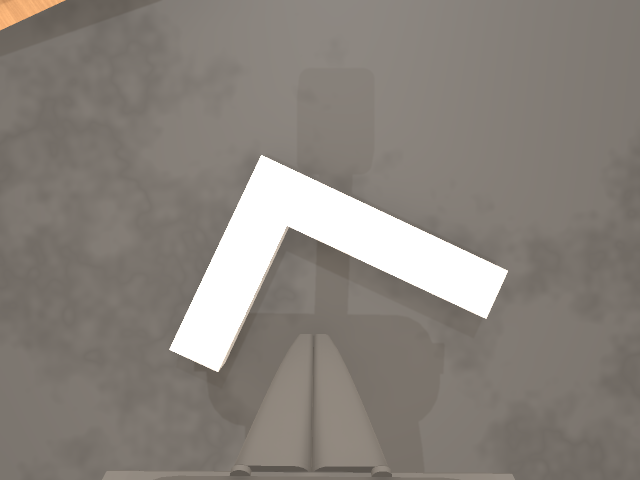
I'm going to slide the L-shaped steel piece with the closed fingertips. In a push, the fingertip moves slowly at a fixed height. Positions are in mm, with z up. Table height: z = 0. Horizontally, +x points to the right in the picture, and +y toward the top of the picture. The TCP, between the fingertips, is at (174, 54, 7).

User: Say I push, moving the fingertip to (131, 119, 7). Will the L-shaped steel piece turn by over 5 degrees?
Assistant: Yes.

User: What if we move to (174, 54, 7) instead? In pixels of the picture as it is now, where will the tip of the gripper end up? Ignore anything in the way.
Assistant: (313, 339)

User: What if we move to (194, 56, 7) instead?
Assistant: (359, 333)

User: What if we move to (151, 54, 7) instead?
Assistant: (259, 339)
